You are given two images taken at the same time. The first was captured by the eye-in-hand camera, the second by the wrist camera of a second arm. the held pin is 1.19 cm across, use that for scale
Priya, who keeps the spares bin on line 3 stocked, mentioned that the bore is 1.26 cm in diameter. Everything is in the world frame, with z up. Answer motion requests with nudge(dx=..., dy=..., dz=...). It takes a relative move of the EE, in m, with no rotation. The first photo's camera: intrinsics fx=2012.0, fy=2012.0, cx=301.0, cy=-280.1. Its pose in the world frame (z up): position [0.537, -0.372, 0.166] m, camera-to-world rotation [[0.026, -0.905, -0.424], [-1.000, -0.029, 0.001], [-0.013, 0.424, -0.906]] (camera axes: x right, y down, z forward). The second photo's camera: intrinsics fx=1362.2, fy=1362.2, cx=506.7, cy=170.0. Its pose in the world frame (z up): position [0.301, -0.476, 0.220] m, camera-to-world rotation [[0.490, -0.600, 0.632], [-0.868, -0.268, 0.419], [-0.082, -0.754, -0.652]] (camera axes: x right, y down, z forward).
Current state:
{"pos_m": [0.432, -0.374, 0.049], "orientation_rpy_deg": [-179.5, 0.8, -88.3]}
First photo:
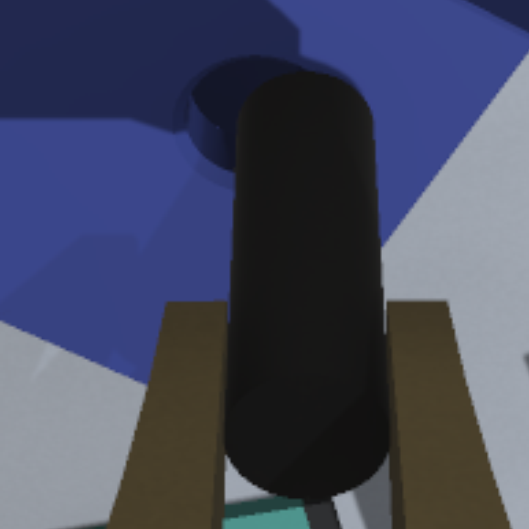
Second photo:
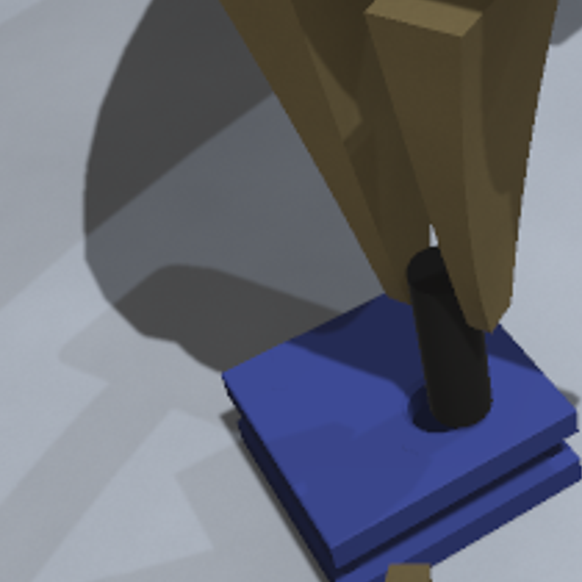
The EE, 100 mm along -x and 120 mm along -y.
nudge(dx=-0.100, dy=-0.120, dz=0.000)
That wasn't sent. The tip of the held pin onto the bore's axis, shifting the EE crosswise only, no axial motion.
nudge(dx=-0.001, dy=0.004, dz=0.000)
